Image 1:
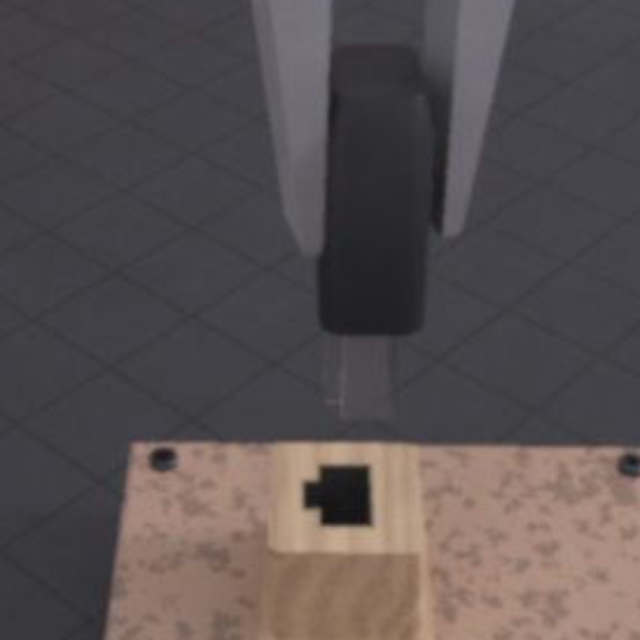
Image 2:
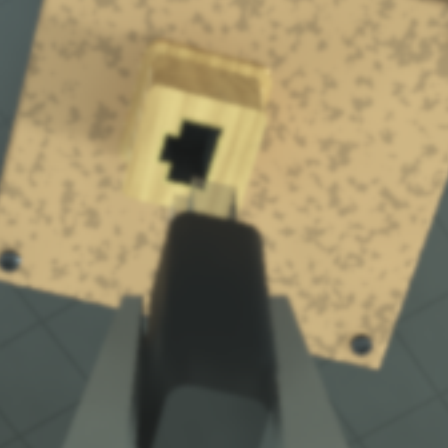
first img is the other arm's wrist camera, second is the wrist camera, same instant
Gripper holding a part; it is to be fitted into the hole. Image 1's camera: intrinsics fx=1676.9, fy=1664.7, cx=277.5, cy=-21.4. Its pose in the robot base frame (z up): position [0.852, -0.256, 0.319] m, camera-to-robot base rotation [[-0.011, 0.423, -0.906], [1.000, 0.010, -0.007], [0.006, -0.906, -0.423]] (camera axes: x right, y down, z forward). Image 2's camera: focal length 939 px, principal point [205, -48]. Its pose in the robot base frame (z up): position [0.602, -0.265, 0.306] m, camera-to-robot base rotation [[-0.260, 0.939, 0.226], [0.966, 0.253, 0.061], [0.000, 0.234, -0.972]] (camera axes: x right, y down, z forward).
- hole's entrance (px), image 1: [345, 495]
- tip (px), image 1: [365, 392]
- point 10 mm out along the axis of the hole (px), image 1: [347, 438]
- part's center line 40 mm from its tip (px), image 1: [374, 132]
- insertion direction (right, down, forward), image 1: [-0.01, 0.91, 0.42]
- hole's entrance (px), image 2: [193, 154]
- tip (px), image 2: [205, 214]
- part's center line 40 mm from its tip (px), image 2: [206, 391]
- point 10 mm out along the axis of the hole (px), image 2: [192, 182]
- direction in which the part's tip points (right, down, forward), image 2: [0.00, -0.23, 0.97]
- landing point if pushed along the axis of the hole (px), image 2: [205, 161]
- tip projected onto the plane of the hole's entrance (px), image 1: [362, 498]
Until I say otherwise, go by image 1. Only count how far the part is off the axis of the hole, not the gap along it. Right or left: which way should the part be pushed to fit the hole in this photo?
It should be pushed to the left.
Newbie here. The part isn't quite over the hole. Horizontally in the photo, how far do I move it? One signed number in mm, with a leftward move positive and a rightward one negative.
+2 mm
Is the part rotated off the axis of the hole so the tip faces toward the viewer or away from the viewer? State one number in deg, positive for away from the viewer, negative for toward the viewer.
0
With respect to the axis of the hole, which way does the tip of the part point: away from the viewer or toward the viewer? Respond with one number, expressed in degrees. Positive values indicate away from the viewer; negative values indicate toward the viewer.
0
